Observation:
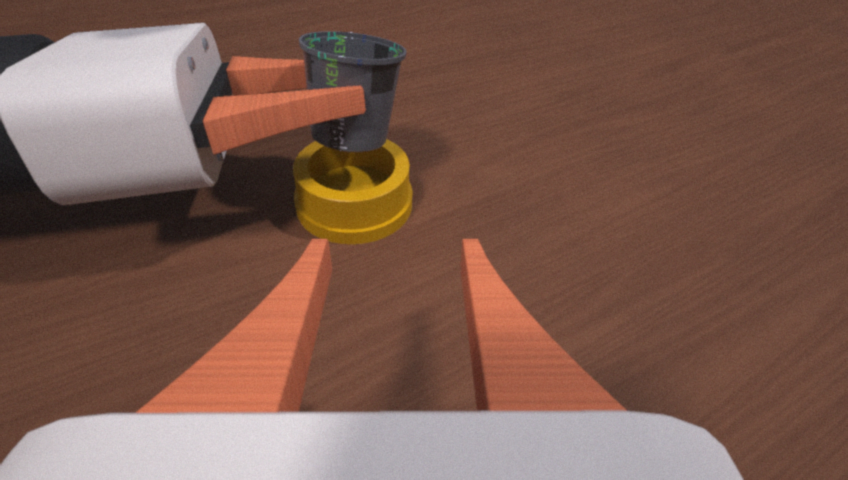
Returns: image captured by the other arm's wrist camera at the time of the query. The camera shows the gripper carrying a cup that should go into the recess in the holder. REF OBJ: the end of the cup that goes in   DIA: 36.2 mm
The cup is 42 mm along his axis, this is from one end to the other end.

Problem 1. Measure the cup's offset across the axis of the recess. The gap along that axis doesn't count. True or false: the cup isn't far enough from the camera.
False
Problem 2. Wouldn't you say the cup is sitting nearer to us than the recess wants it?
No
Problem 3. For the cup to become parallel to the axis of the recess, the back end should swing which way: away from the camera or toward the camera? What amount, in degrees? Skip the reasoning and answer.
toward, 10 deg
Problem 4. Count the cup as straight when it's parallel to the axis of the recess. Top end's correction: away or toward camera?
toward
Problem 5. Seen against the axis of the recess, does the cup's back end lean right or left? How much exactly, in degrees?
right, 7 deg
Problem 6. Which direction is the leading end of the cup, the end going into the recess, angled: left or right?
left
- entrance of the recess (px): x=351, y=163
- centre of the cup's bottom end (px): x=349, y=135
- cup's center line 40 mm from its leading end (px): x=353, y=49
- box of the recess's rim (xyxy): [307, 139, 395, 191]
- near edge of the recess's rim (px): x=353, y=191
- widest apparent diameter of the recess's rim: 88 px
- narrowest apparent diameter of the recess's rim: 51 px
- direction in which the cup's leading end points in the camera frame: [-0.13, 0.82, 0.56]
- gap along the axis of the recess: 13 mm
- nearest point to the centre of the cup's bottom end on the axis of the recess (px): x=350, y=142
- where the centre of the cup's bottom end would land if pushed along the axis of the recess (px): x=350, y=157
